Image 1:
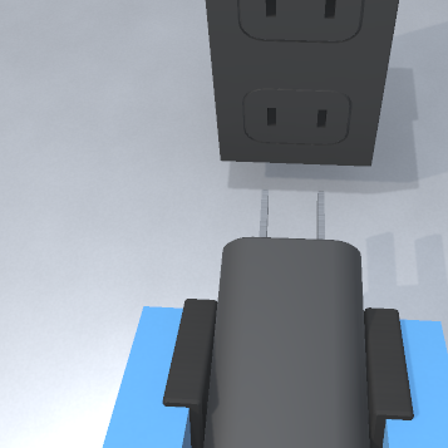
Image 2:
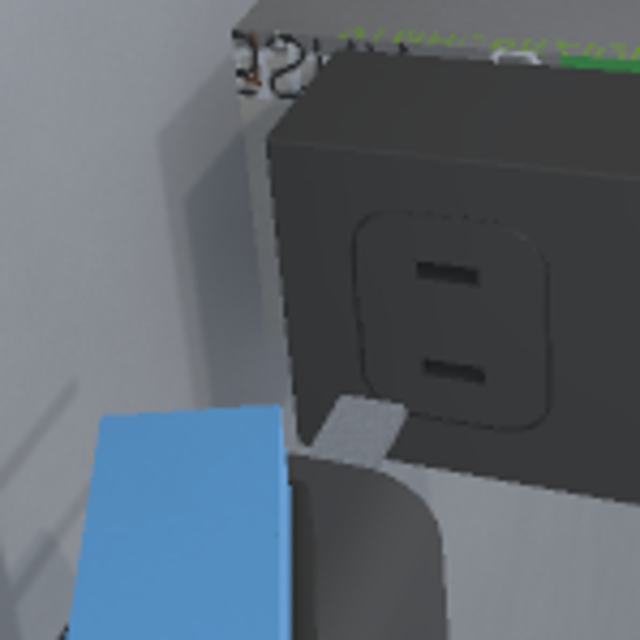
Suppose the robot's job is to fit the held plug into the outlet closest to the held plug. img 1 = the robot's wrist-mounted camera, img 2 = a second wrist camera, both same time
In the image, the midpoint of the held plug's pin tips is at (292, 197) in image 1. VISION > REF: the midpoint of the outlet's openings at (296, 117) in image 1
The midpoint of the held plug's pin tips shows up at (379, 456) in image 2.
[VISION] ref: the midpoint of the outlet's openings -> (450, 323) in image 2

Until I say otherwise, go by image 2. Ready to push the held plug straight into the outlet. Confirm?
Yes. It's lined up and straight, so slide it straight in.

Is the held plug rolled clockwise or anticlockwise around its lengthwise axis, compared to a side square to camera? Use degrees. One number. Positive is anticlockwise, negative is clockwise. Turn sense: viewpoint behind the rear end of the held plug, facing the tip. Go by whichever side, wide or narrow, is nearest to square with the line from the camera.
+25
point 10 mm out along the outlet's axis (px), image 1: (295, 149)
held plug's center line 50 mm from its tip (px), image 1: (287, 422)
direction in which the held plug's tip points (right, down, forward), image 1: [0.05, -0.76, 0.65]
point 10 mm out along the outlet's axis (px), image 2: (422, 376)
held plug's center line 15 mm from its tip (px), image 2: (325, 557)
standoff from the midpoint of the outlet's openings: 24.0 mm
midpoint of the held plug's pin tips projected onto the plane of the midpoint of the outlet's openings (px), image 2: (451, 321)
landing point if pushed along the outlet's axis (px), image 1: (295, 117)
